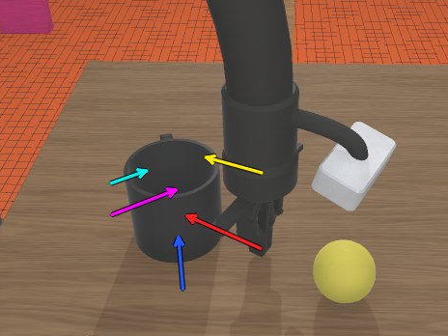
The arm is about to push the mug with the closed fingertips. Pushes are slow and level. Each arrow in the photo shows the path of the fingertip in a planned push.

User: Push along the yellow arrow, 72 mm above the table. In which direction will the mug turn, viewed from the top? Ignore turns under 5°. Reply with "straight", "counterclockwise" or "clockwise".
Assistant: counterclockwise
